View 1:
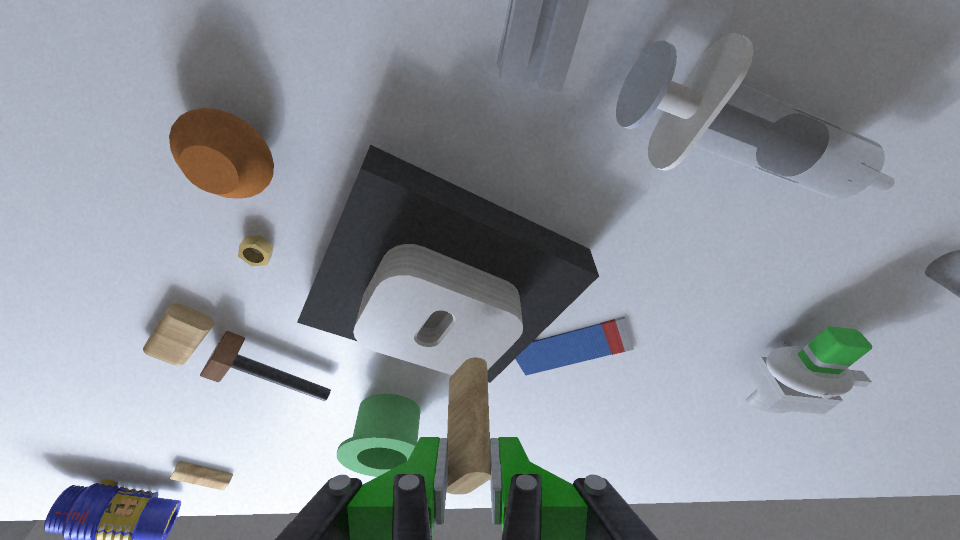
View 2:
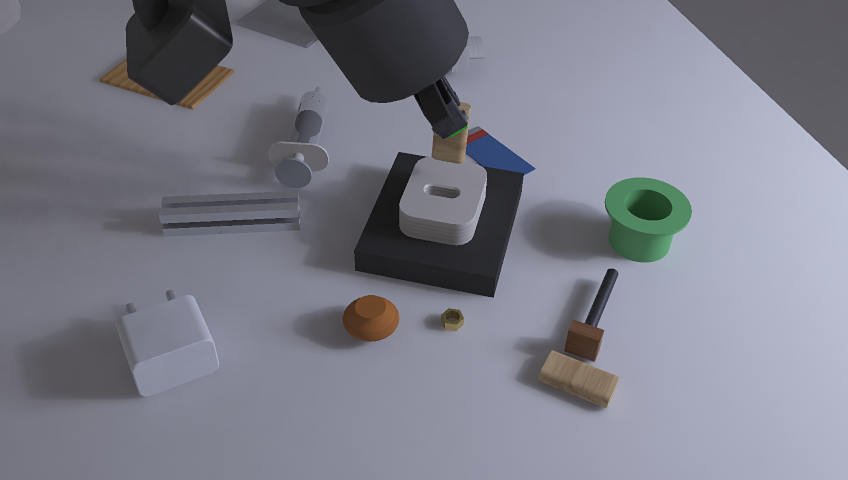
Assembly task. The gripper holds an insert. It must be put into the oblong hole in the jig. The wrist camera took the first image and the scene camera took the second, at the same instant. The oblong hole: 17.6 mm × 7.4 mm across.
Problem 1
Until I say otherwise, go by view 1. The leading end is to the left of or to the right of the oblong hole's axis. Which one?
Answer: right
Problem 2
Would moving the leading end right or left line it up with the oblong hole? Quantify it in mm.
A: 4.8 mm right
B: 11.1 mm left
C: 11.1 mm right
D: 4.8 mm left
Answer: B
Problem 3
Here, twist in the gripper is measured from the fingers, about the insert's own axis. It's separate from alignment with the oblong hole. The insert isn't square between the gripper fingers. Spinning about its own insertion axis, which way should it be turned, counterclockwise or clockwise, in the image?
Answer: counterclockwise
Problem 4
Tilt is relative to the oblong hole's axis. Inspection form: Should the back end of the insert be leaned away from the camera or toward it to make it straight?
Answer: The back end should be leaned 3° toward the camera.
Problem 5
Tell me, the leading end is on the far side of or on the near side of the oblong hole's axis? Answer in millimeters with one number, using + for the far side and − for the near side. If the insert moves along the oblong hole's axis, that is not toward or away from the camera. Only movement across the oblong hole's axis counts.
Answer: 5.2
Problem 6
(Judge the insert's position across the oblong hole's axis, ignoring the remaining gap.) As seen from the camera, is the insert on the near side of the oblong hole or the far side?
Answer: far
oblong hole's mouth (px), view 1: (434, 329)
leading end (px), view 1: (467, 372)
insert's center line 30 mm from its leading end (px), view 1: (467, 473)
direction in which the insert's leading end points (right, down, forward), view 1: [-0.01, -0.70, 0.72]
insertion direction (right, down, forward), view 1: [-0.01, -0.66, 0.75]
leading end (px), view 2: (448, 157)
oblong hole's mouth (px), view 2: (441, 190)
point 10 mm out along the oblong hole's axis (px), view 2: (442, 175)
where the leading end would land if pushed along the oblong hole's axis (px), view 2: (447, 176)
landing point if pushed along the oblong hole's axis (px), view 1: (467, 340)
